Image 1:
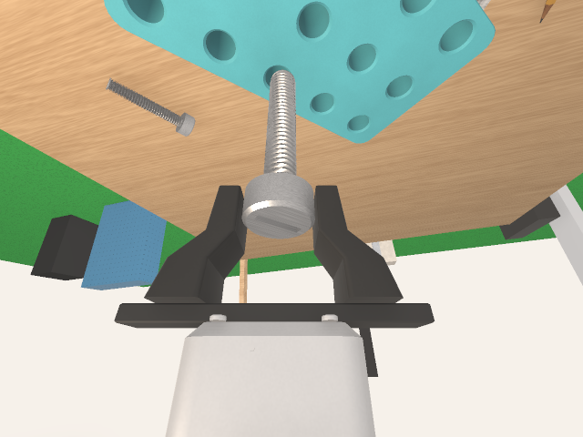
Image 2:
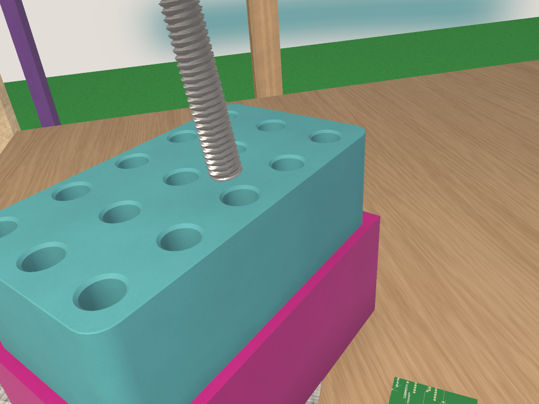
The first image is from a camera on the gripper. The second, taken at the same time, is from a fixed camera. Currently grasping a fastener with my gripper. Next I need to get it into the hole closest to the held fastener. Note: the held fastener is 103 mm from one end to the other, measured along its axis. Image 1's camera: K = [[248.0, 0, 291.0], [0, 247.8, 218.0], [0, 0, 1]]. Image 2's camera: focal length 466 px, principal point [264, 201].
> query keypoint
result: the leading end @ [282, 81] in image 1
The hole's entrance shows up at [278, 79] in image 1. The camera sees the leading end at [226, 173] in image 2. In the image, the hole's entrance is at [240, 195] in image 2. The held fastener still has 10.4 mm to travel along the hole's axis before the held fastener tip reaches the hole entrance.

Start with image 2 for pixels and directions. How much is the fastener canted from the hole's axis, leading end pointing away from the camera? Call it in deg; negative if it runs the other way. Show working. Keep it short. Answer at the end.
Leading end at [226, 173]
50 mm back along its center line: [197, 67]
If it were straight, that would be at [211, 64]
The difference has a component of 1.2 px nearer to the camera
At about 0.61 px/mm, that's 1.2 / 0.61 = 2.0 mm
Its tail end leans asin(2.0 / 50) = 2° that way, so its leading end points further from the camera
=> 2
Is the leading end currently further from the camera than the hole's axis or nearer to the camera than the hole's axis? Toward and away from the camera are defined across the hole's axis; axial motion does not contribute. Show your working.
Image 2: leading end at [226, 173], hole at [240, 195]
Image 1: leading end at [282, 81], hole at [278, 79]
Let g be the gap along the axis, d the offset away from image 2's camera, and s the offset to the right in image 2
s ≈ -5.3 mm
In image 2 it looks 10.9 mm out along the axis: 0.87 g + 0.49 d + 0.01 s = 10.9
In image 1 it looks 3.0 mm across the axis (right is positive): 0.98 d + 0.18 s = 3.0
Solving: g = 10.3 mm, d = 4.0 mm
=> further
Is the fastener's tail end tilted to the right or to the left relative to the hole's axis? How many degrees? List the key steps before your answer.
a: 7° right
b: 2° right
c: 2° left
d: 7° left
Leading end at [226, 173]
50 mm back along its center line: [197, 67]
If it were straight, that would be at [211, 64]
The difference has a component of 14.3 px to the left
At about 2.47 px/mm, that's 14.3 / 2.47 = 5.8 mm
Its tail end leans asin(5.8 / 50) = 7° that way, so its leading end points to the right
=> d
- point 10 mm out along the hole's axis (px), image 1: [278, 89]
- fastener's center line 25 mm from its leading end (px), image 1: [282, 106]
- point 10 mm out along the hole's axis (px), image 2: [238, 176]
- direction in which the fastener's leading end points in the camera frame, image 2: [0.19, 0.82, 0.54]
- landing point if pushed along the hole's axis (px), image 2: [228, 192]
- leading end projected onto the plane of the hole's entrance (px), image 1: [282, 71]
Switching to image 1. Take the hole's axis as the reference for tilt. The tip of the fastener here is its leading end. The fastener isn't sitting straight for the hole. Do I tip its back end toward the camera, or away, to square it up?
Away
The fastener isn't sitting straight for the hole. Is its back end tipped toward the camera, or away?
Toward
